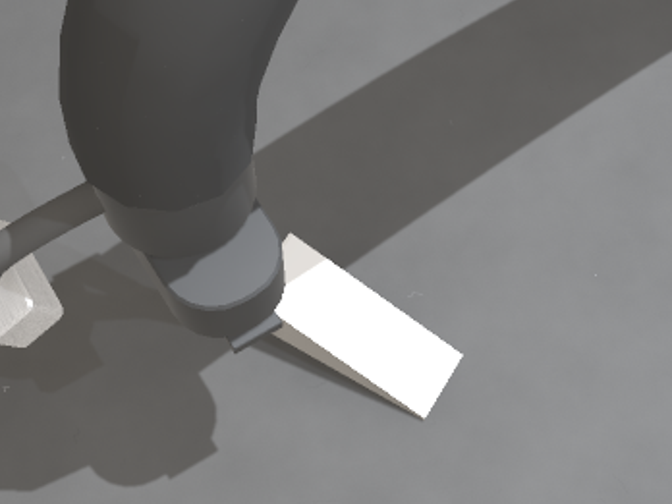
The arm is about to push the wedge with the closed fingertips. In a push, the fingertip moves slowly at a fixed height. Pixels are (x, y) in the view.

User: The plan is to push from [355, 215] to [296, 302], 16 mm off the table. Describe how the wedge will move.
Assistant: It slides, and turns counterclockwise by about 25° (seen from above).
